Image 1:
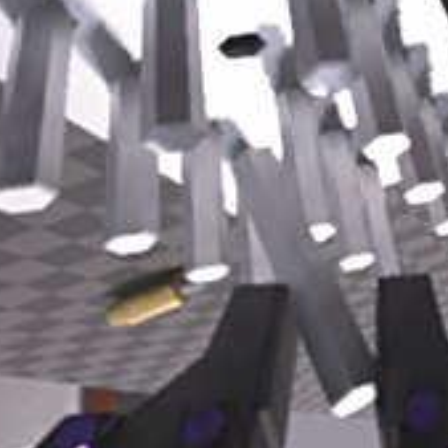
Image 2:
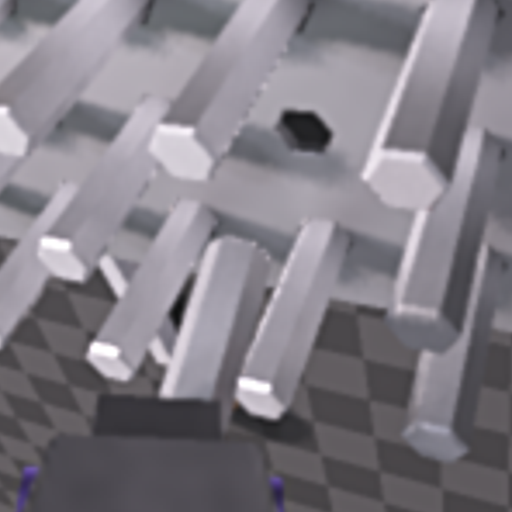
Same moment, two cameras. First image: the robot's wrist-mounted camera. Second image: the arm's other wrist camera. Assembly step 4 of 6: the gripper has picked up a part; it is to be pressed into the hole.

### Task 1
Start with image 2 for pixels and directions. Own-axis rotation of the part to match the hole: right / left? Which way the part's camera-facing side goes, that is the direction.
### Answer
Left
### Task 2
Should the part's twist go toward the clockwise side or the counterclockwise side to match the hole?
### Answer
counterclockwise
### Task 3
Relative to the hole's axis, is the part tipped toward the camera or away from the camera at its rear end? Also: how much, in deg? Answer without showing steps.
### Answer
14.1 degrees away
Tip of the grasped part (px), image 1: (252, 159)
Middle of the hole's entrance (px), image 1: (241, 46)
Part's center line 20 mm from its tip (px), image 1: (295, 254)
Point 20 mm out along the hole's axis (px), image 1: (250, 133)
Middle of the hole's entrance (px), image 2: (304, 133)
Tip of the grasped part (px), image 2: (241, 249)
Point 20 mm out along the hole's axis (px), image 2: (259, 225)
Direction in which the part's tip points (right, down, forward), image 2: [0.26, -0.80, 0.54]
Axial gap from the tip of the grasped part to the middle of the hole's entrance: 25.1 mm
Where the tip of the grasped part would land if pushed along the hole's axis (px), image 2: (300, 130)
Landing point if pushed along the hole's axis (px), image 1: (240, 48)
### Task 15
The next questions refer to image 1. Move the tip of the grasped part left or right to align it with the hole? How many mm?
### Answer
0.2 mm right
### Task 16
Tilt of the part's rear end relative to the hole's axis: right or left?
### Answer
Right
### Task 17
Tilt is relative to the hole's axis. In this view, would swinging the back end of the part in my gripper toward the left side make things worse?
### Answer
No
